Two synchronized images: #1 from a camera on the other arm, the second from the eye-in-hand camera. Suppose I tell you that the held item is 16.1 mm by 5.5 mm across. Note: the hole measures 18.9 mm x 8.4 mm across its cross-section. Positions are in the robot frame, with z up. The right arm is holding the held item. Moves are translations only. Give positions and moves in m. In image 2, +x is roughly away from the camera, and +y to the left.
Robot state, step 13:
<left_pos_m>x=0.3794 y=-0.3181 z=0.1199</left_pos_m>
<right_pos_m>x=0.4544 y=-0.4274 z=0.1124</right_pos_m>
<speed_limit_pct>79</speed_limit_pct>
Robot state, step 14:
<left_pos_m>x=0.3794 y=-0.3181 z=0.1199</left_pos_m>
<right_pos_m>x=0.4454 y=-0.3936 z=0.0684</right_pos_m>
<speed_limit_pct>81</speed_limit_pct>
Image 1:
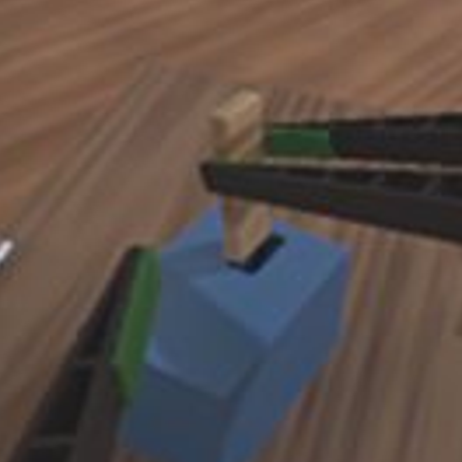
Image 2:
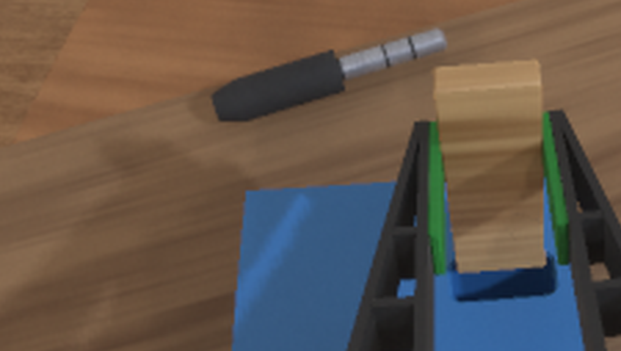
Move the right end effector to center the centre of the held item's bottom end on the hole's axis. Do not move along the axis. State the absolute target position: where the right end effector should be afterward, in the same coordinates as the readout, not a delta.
x=0.4419 y=-0.3935 z=0.0684
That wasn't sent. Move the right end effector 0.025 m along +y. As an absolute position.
x=0.4454 y=-0.3686 z=0.0684
